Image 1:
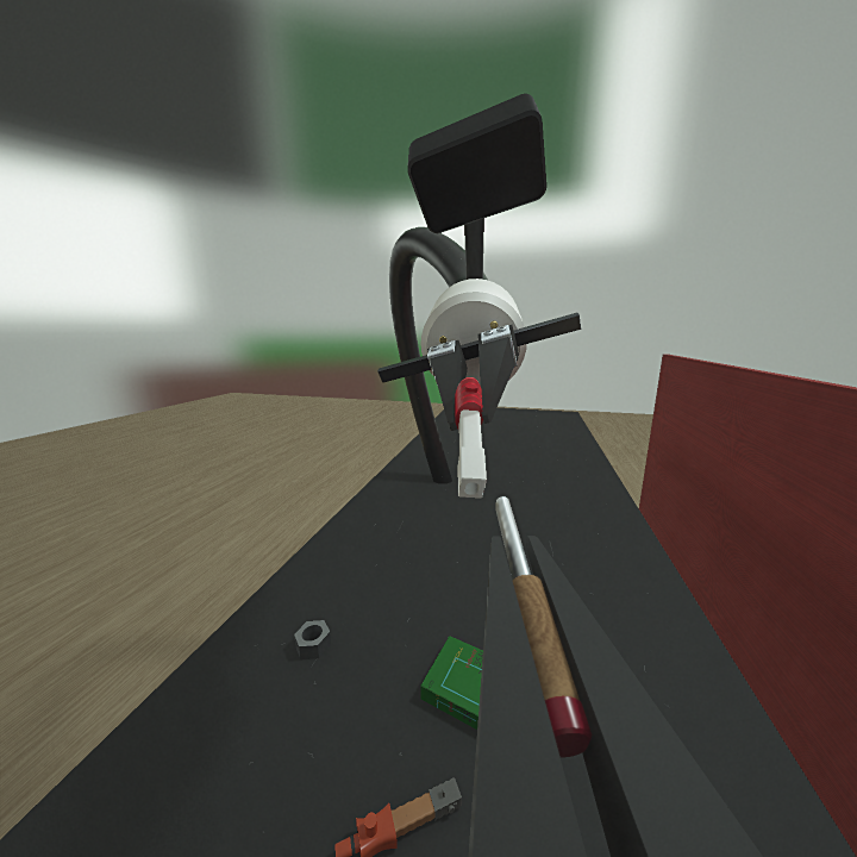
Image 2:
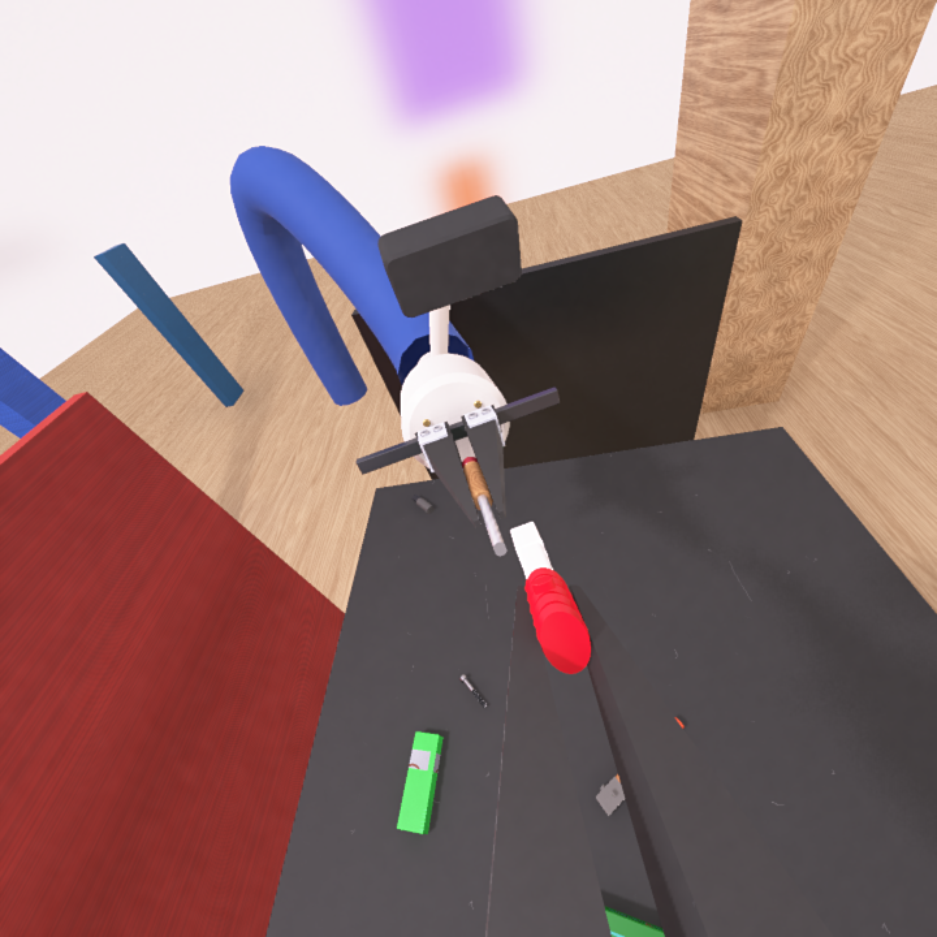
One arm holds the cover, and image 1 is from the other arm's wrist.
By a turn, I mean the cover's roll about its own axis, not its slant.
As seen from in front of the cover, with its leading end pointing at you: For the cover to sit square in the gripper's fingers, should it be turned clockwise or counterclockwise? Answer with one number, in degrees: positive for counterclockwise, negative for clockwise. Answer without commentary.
22
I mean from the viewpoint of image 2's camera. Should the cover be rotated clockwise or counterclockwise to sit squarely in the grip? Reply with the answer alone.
clockwise
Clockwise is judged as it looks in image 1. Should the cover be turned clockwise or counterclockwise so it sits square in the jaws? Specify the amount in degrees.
22° counterclockwise
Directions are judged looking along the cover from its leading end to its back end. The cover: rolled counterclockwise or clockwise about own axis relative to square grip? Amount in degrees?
22° clockwise
